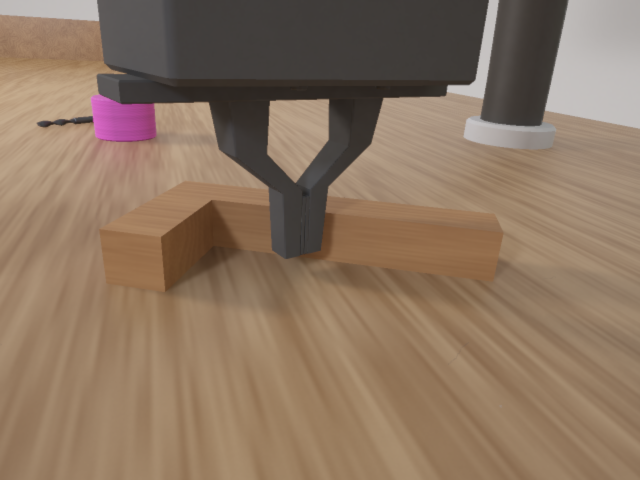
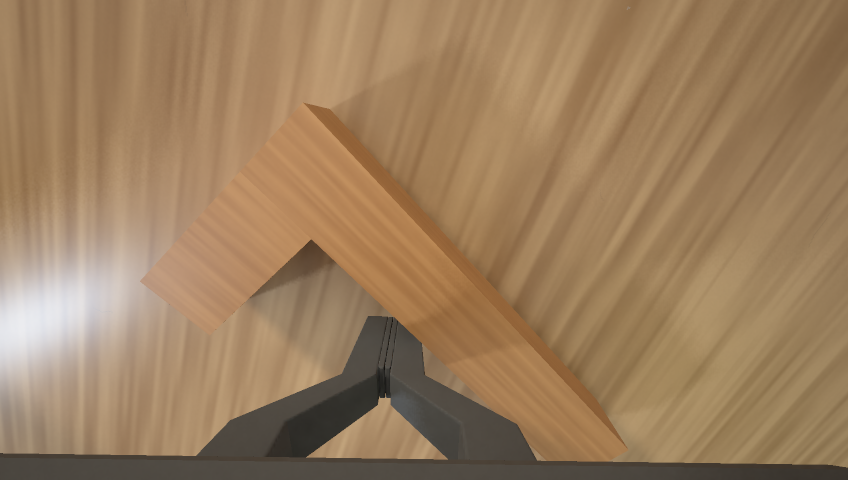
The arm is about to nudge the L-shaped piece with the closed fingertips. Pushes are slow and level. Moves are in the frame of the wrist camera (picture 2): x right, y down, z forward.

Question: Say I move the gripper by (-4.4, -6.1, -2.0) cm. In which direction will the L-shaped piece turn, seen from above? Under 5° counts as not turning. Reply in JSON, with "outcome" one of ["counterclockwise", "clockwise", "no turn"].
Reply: {"outcome": "clockwise"}

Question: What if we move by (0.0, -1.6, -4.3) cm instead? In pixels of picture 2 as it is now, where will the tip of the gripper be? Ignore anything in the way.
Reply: (372, 312)

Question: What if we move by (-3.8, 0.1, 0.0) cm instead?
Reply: (279, 331)

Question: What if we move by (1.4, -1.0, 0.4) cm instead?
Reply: (434, 296)

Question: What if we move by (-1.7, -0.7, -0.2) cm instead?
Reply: (339, 310)
